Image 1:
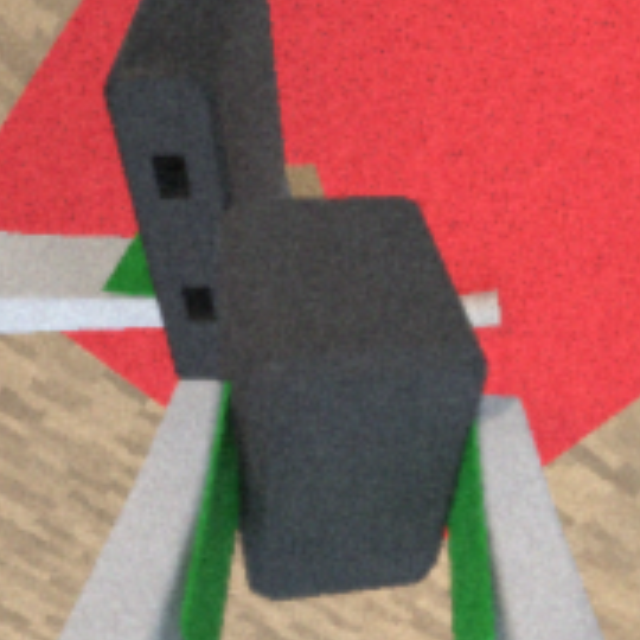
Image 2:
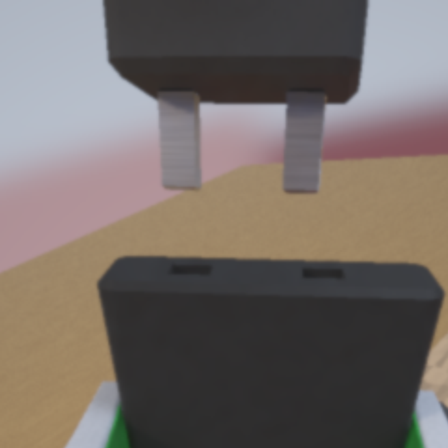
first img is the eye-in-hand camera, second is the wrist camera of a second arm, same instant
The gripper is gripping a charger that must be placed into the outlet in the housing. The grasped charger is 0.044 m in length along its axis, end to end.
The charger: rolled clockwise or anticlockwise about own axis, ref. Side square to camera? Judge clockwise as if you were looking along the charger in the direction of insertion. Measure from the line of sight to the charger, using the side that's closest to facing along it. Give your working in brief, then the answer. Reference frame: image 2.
Across its tip, its midline runs from [165, 189] to [318, 194]
Square to the camera, that would run from [162, 188] to [317, 194]
So it's rolled about 11° clockwise
Answer: Clockwise

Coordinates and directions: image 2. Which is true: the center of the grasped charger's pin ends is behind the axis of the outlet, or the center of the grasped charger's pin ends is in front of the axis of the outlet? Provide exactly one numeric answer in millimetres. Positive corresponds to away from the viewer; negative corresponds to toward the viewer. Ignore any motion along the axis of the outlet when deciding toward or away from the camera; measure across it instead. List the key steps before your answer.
Image 2: tip at [240, 191], outlet at [256, 271]
Image 1: tip at [294, 257], outlet at [186, 244]
Let g be the gap along the axis, d the offset away from image 2's camera, and s the offset to the right in image 2
s ≈ -2.8 mm
In image 2 it looks 13.6 mm out along the axis: 0.95 g + 0.32 d + 0.01 s = 13.6
In image 1 it looks 14.5 mm across the axis (right is positive): 0.91 d + 0.41 s = 14.5
Solving: g = 8.6 mm, d = 17.2 mm
Answer: +17.2

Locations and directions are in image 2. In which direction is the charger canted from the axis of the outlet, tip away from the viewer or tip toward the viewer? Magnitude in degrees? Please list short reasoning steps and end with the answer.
If it were straight, the charger would be seen about 79° from end-on
It's seen about 93° from end-on
Its back end leans 93 - 79 = 14° away from the viewer, so its tip points toward the viewer
Answer: Toward, 14 deg

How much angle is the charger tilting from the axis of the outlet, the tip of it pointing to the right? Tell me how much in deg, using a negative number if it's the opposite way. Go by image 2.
-1

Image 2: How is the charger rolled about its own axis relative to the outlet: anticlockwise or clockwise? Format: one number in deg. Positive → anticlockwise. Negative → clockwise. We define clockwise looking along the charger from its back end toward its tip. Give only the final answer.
-8

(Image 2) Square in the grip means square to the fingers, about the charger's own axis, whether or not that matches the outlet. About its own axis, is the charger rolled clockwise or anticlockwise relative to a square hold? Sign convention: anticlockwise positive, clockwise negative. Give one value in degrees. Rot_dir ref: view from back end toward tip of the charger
-3
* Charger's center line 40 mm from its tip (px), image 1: [351, 470]
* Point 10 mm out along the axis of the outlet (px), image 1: [175, 286]
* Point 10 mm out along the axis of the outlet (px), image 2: [257, 205]
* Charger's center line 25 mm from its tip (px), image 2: [242, 14]
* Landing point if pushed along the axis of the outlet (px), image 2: [241, 240]
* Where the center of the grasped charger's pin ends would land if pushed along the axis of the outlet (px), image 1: [298, 221]
